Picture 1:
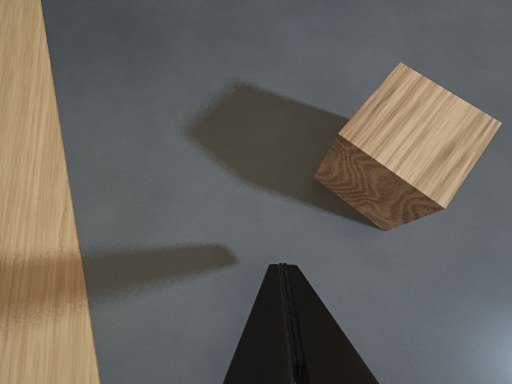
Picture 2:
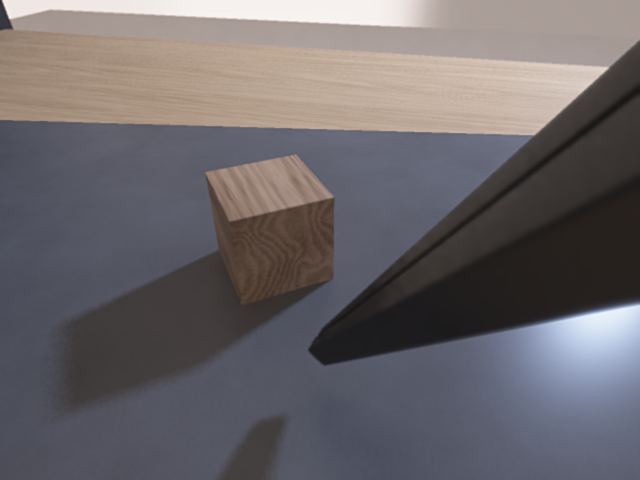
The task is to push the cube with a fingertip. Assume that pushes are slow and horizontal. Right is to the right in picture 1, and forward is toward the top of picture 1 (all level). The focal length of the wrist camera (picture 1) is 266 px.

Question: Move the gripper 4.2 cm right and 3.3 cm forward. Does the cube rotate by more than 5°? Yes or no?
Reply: Yes
